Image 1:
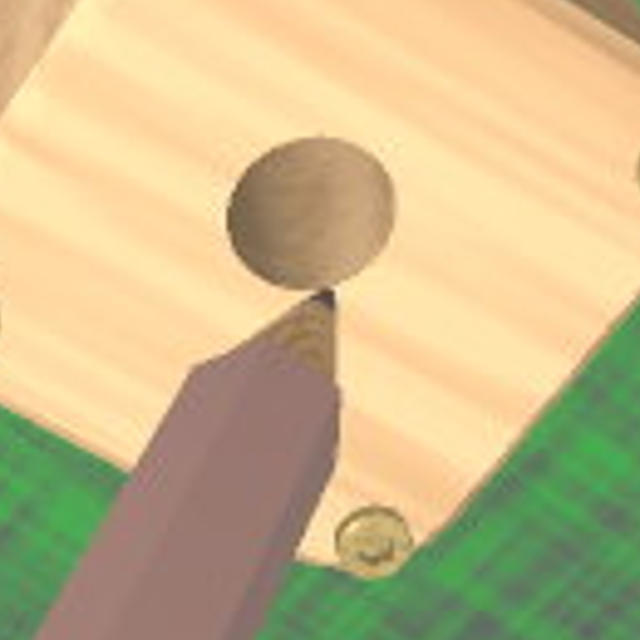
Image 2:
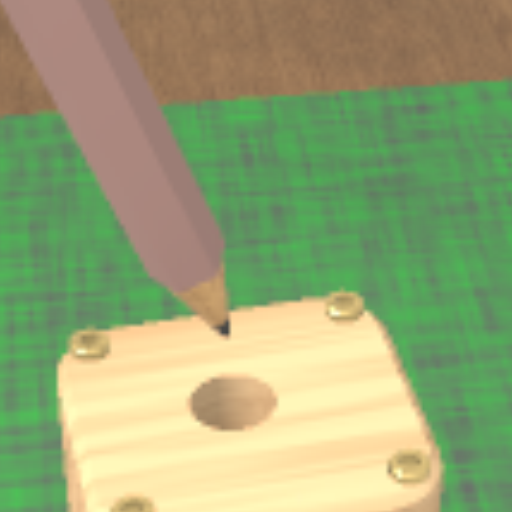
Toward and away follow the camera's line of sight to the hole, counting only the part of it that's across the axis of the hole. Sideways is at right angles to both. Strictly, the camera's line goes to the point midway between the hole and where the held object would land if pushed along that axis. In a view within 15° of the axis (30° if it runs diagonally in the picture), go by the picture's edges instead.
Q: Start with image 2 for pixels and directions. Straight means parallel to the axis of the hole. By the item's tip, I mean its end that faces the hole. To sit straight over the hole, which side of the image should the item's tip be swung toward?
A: Left
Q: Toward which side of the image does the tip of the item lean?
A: Right
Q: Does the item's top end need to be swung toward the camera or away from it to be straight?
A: The top end needs to be swung away from the camera.
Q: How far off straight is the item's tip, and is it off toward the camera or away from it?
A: 15.3°, away from the camera
